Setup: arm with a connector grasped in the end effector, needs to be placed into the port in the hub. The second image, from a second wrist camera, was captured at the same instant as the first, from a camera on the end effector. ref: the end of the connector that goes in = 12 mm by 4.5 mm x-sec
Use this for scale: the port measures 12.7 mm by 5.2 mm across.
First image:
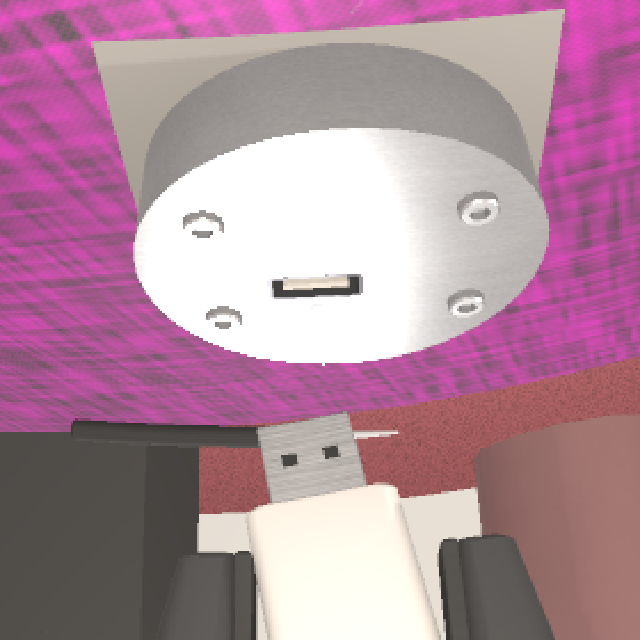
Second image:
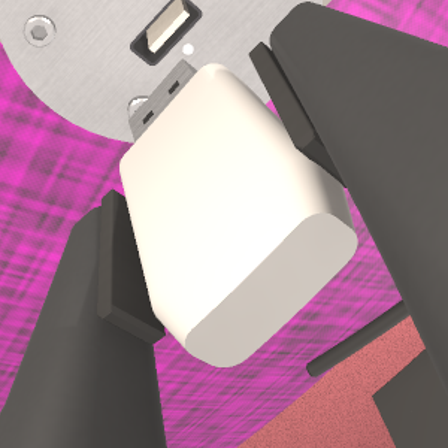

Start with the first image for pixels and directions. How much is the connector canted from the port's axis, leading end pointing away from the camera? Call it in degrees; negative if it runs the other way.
1
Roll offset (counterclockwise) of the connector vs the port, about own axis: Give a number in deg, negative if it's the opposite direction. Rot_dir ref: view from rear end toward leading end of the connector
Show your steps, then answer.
Across its leading end, its midline runs from [257, 434] to [347, 417]
Matched to the port, that would run from [257, 434] to [347, 417]
So it's rolled about 0°
=> 0
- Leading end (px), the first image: [303, 426]
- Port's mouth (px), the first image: [315, 287]
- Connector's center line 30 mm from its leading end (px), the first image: [351, 631]
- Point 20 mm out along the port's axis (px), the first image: [320, 404]
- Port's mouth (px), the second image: [165, 30]
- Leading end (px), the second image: [165, 98]
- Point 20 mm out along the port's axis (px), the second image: [175, 77]
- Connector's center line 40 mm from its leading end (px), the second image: [248, 252]
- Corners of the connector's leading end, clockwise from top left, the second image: [181, 57], [204, 76], [150, 138], [127, 120]
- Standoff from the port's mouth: 23.3 mm
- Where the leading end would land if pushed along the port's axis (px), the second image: [156, 40]
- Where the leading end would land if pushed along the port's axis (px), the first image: [299, 288]
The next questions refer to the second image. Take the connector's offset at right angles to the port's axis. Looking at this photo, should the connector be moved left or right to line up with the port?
It should be moved right.
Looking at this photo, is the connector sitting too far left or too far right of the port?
It's sitting too far left.
